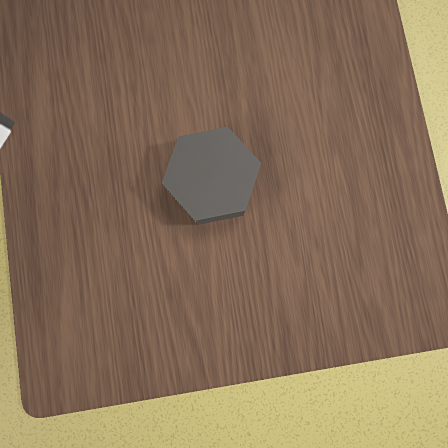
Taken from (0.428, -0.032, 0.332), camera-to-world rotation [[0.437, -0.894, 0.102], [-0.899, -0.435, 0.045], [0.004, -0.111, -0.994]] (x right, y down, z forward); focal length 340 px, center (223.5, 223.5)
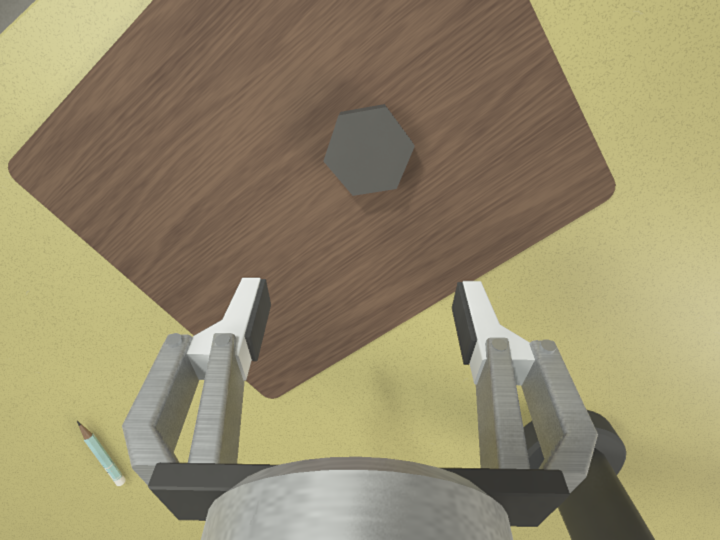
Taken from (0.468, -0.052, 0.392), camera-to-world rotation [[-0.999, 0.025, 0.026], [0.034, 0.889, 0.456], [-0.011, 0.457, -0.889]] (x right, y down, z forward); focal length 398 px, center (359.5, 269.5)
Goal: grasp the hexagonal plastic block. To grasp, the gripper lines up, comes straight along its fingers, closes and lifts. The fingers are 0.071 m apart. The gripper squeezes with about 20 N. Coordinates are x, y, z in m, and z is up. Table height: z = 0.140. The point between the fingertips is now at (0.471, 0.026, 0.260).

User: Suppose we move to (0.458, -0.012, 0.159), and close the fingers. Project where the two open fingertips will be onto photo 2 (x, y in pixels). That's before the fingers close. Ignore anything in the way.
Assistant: (320, 142) and (446, 144)

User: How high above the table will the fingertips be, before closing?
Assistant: 0.019 m

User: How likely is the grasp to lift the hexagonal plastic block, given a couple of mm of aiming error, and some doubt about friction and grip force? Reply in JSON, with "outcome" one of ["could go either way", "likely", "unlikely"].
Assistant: {"outcome": "could go either way"}

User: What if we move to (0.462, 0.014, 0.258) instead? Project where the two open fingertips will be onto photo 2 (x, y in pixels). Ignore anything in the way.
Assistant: (291, 261) and (480, 264)

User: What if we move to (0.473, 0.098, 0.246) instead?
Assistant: (291, 403) and (434, 405)

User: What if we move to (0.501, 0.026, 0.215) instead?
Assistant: (228, 246) and (374, 248)

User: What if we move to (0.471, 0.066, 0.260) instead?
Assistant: (281, 372) and (447, 375)
